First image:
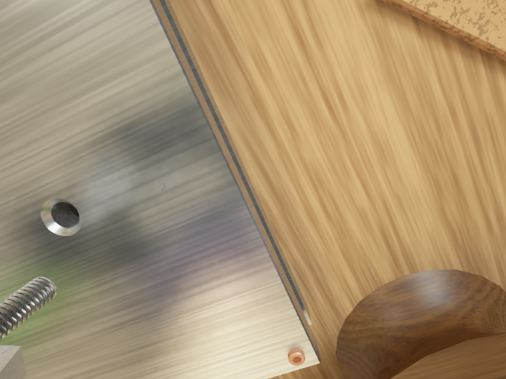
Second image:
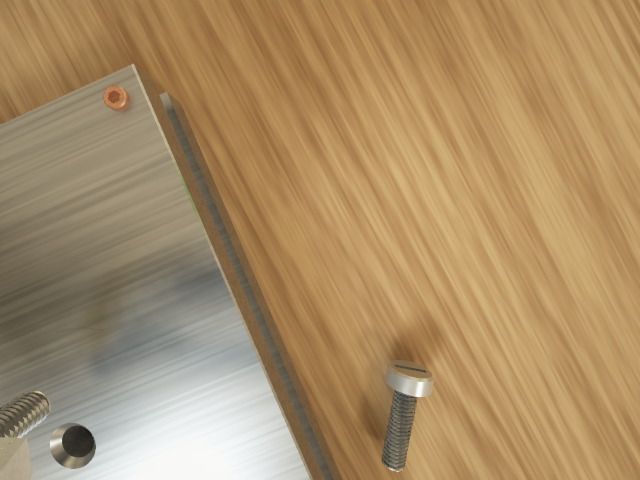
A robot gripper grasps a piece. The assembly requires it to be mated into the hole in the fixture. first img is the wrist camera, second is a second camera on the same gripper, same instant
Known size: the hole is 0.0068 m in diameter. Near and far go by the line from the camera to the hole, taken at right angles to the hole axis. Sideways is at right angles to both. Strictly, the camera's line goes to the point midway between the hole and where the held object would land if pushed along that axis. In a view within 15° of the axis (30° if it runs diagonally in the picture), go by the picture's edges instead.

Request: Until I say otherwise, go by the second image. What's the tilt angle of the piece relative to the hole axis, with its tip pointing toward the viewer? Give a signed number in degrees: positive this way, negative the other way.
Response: -6

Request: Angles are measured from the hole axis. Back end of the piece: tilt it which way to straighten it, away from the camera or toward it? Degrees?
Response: Away from the camera, 6°

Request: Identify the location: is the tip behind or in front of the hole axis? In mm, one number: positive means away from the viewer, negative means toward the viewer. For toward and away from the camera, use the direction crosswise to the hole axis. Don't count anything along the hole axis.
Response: -7.6

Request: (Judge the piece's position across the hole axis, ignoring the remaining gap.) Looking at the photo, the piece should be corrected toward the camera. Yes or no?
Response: No
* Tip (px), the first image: [45, 287]
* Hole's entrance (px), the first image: [61, 217]
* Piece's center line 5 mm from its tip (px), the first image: [24, 303]
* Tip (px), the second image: [34, 405]
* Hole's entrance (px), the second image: [72, 445]
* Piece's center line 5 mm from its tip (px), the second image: [12, 421]
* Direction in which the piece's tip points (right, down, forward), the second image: [-0.10, -0.03, 1.00]
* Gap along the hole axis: 8.7 mm
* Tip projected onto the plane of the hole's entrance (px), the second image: [71, 383]
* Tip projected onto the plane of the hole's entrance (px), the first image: [72, 265]
